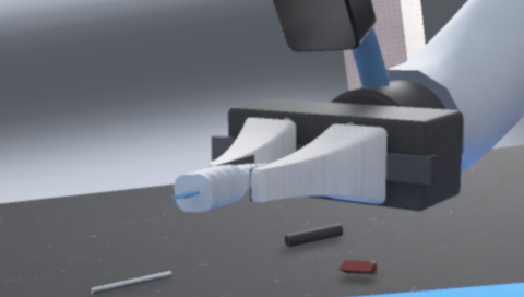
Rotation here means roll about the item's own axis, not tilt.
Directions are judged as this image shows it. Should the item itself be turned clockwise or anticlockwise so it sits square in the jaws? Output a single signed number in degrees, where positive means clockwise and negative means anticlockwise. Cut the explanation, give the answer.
9

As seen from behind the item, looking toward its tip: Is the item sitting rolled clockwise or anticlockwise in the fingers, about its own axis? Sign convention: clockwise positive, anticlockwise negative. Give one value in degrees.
9
